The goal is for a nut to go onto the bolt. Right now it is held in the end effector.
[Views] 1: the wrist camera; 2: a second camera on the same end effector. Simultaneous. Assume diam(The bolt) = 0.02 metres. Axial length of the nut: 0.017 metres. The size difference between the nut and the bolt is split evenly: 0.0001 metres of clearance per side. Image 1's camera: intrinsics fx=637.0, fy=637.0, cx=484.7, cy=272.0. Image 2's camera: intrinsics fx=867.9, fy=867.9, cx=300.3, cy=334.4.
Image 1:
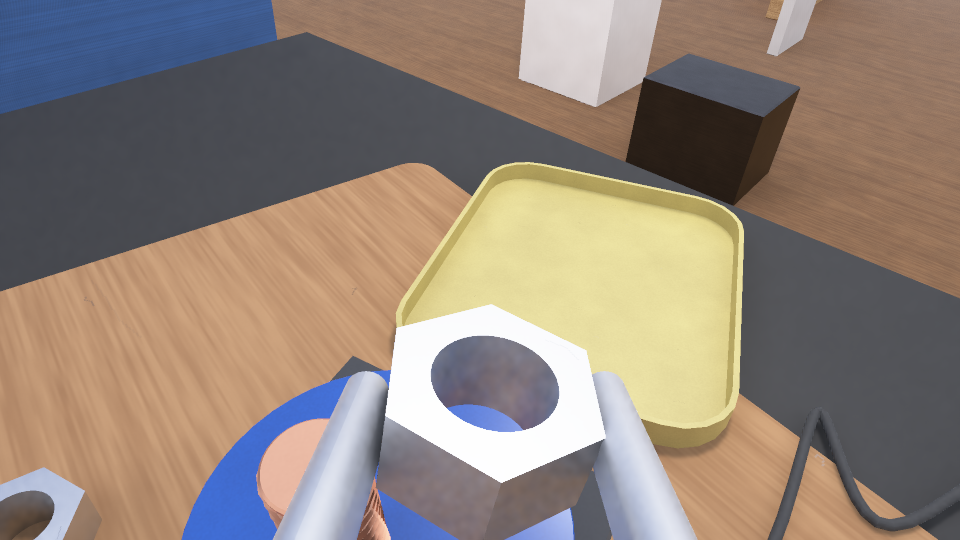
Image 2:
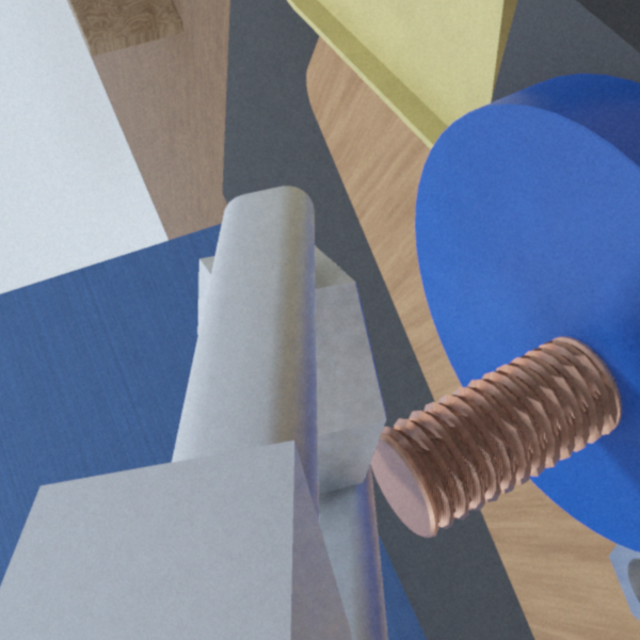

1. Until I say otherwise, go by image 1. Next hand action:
Tilt the nut's rear end 12° left and 5° to the near side, pivoting on its leading end. Move the nut 27.7 mm left and 8.3 mm to the far side. Then slide it straight on.

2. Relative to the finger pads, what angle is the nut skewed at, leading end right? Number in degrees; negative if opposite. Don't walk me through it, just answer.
-10
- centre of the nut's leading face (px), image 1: [476, 450]
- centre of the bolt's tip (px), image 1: [312, 463]
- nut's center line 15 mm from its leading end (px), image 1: [493, 388]
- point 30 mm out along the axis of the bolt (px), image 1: [273, 357]
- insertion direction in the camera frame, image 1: [0.00, 0.72, 0.70]
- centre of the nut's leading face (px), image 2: [337, 359]
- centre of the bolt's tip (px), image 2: [398, 487]
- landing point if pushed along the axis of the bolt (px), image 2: [367, 344]
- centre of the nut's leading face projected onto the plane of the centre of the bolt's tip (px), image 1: [476, 466]
